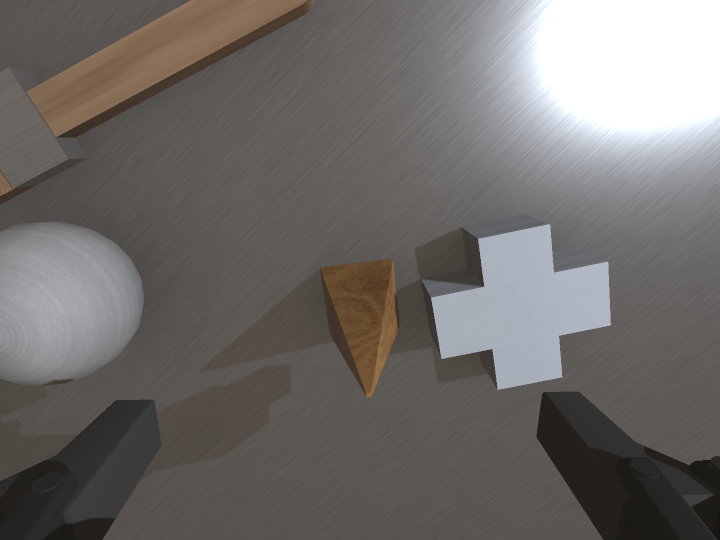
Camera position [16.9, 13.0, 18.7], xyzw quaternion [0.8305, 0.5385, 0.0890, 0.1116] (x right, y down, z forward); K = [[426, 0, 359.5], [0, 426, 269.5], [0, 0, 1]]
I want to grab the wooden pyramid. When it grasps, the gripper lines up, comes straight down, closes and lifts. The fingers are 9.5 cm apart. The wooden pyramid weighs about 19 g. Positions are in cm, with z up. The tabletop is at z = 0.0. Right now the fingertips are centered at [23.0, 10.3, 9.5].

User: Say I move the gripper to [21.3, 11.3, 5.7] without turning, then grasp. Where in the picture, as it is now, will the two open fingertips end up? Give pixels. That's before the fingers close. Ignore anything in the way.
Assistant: [208, 297] and [502, 293]

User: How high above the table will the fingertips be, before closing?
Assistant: 5.7 cm

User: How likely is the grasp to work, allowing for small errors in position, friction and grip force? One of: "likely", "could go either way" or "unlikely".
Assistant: unlikely

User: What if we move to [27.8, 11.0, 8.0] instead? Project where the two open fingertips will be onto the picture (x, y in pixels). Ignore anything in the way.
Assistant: [280, 506] and [583, 498]

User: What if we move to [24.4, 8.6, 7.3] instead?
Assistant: [166, 432] and [470, 426]

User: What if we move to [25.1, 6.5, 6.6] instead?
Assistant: [130, 459] and [414, 453]

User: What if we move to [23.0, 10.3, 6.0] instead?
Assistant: [204, 355] and [493, 350]
